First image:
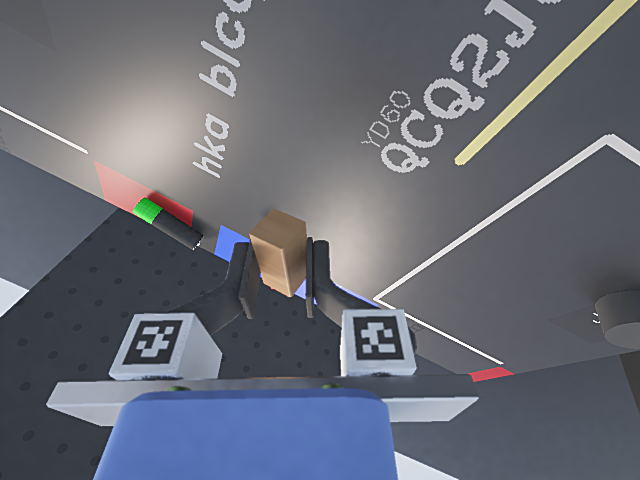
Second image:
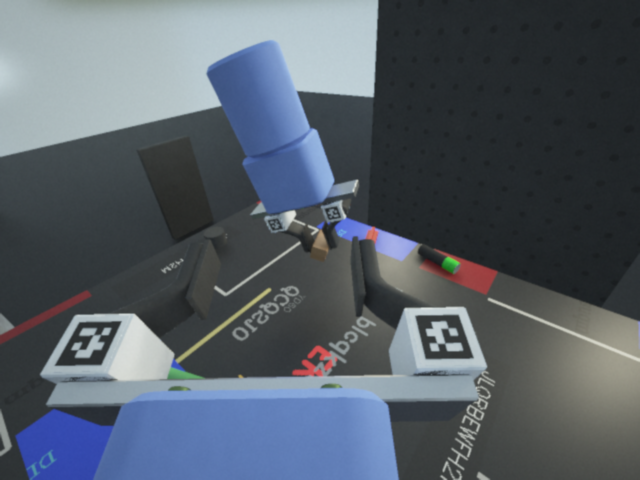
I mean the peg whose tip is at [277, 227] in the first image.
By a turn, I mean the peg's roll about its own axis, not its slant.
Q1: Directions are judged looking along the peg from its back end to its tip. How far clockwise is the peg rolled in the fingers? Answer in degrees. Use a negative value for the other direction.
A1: -32
